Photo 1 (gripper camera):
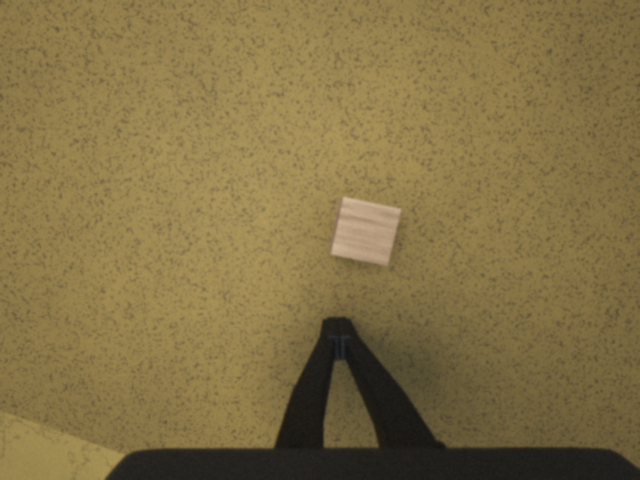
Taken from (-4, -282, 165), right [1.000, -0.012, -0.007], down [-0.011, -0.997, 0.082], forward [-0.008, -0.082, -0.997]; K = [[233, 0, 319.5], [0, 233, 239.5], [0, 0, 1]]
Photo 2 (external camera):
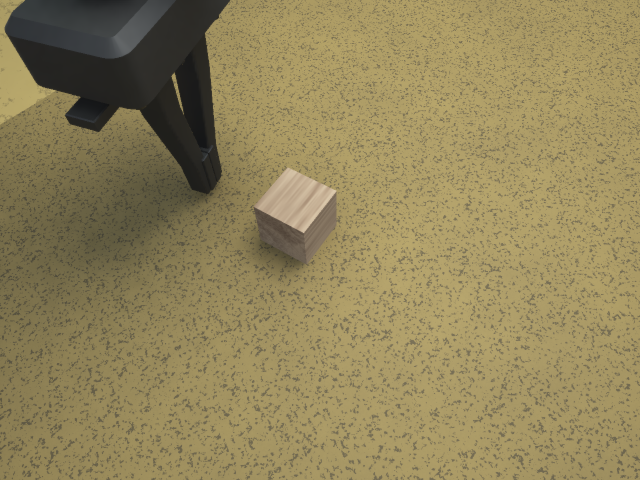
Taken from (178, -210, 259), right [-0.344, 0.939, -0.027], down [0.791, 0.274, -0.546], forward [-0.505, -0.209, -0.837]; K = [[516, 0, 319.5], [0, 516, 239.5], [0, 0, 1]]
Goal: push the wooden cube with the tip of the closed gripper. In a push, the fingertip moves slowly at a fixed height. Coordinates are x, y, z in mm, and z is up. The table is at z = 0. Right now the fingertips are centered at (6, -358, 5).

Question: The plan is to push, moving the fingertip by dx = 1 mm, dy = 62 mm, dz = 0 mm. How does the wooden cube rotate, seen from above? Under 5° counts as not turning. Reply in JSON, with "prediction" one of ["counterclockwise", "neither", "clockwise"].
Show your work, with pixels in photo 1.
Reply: The push goes from (336, 327) to (337, 239).
In photo 1, it goes mostly up.
The center of mass is at (360, 230).
The push's line passes left of the center of mass.
Pushing up, left of the center of mass, turns it clockwise.
Answer: {"prediction": "clockwise"}
